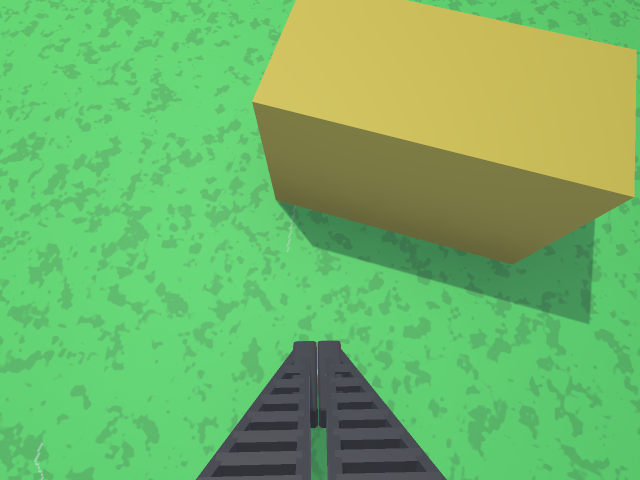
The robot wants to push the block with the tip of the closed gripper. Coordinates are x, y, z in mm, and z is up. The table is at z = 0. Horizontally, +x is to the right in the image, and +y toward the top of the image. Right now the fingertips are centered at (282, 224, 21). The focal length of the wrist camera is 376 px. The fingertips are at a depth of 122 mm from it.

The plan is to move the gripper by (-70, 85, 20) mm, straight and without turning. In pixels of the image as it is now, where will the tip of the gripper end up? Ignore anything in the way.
(118, 93)

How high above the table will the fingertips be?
41 mm

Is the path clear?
Yes.

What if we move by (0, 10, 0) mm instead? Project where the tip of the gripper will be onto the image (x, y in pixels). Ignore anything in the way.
(317, 317)

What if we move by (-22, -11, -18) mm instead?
(255, 385)

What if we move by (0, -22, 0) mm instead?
(316, 423)

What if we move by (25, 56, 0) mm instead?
(384, 193)

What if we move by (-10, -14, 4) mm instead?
(284, 396)
